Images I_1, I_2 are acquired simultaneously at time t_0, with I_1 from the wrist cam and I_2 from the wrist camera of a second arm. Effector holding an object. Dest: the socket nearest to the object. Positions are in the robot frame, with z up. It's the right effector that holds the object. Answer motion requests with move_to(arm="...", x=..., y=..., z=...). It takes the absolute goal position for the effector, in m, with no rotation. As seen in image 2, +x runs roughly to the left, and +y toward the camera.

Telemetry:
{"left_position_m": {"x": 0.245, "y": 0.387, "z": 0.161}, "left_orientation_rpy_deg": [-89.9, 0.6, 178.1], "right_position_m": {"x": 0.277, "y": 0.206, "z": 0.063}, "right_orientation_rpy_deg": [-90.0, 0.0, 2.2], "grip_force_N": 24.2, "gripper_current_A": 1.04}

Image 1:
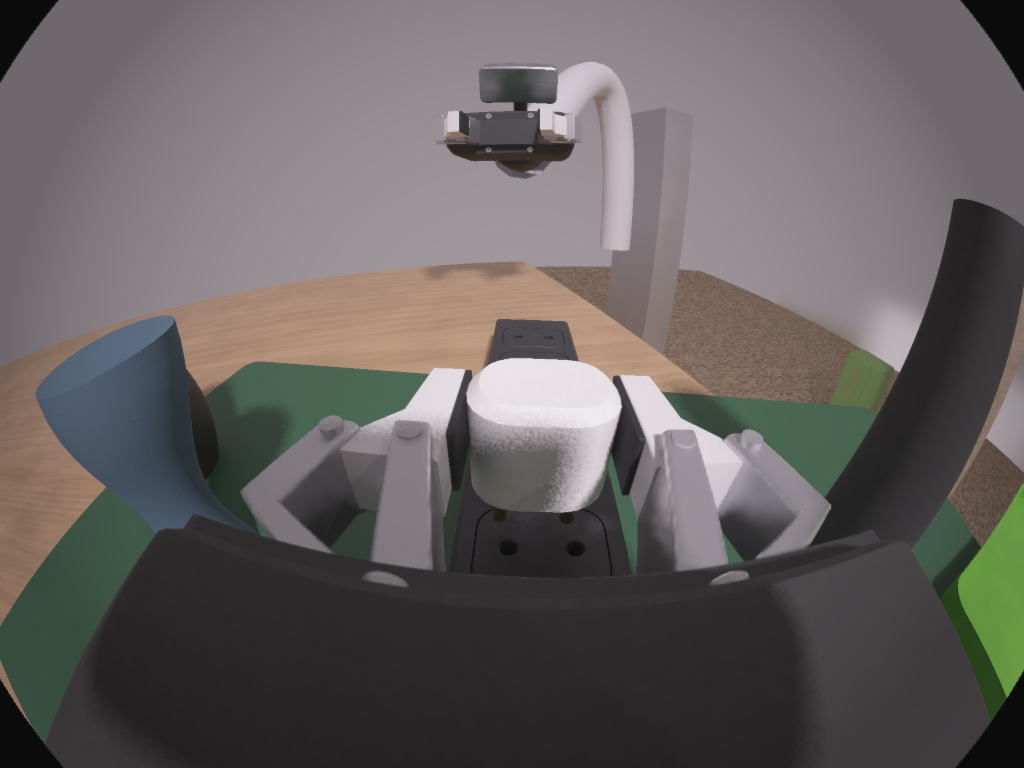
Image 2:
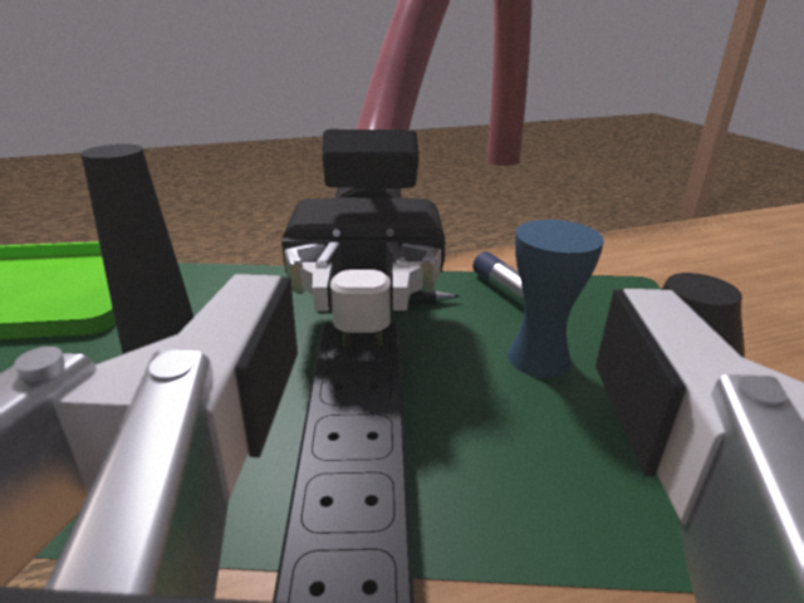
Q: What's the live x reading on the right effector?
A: 0.277
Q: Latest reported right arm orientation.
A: [-90.0, 0.0, 2.2]
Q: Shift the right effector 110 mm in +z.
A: move_to(arm="right", x=0.277, y=0.206, z=0.173)
